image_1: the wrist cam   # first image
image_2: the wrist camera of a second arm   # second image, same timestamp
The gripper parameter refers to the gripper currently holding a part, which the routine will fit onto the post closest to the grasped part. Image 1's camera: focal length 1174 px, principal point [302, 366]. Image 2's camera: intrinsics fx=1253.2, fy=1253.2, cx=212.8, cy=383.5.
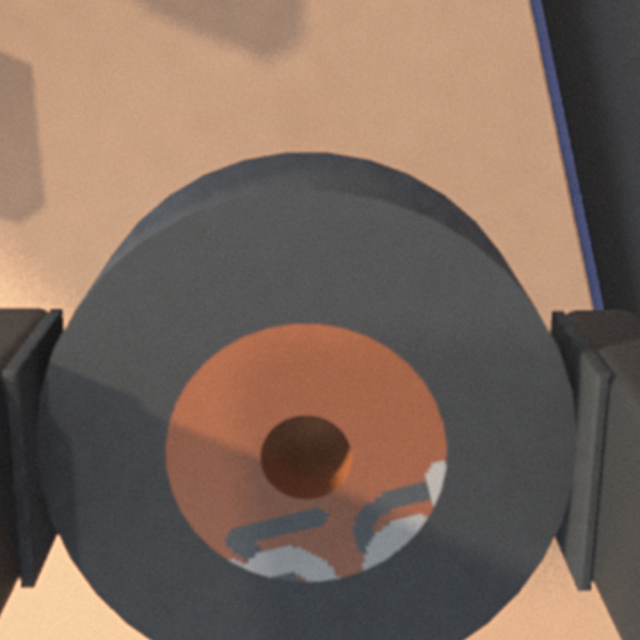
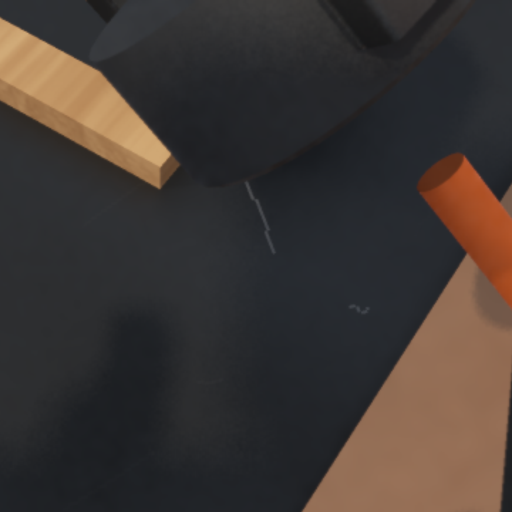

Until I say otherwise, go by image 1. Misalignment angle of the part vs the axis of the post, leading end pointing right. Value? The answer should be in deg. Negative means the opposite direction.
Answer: 0
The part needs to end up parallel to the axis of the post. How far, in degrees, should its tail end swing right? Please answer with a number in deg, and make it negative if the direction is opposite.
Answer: 0
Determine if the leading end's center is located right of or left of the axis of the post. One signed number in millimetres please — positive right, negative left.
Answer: -0.1
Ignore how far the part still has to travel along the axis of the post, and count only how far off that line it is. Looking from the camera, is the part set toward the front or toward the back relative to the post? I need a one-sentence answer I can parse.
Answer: It is set toward the front.
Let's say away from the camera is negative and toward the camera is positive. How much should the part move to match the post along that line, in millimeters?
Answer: -1.3 mm
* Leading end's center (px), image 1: [307, 377]
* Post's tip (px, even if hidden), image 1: [308, 332]
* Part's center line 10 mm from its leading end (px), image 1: [306, 415]
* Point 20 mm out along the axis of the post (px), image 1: [308, 394]
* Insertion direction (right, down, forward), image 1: [0.01, -0.32, 0.95]
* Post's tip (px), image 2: [440, 172]
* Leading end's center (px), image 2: [340, 61]
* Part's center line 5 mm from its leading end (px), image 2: [314, 27]
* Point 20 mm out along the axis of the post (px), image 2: [342, 45]
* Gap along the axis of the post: 18.9 mm
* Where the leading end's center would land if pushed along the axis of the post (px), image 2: [433, 180]
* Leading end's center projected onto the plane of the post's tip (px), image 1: [307, 321]
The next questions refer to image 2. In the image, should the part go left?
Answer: No
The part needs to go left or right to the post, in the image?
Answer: Right
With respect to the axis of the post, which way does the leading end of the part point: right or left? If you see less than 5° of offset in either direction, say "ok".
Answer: ok
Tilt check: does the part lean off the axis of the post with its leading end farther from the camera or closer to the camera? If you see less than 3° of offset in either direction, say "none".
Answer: none
